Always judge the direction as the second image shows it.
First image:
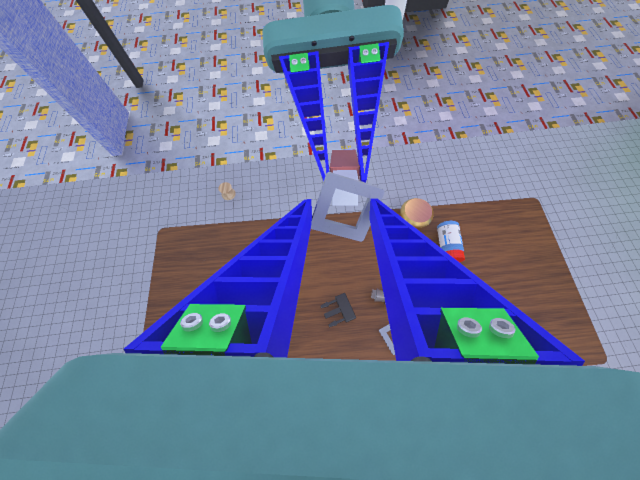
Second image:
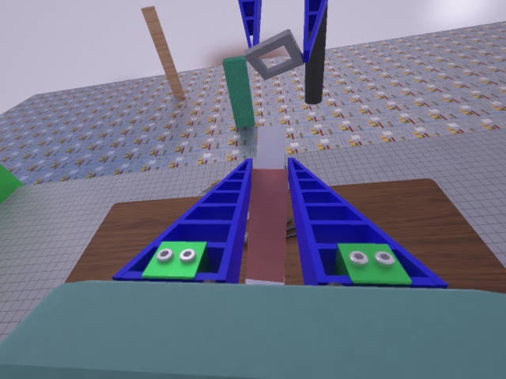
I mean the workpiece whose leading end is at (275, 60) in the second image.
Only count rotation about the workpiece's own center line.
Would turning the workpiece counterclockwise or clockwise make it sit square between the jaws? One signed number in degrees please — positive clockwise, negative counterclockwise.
20

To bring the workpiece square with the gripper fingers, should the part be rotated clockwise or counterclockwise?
clockwise

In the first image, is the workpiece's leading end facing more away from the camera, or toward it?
away
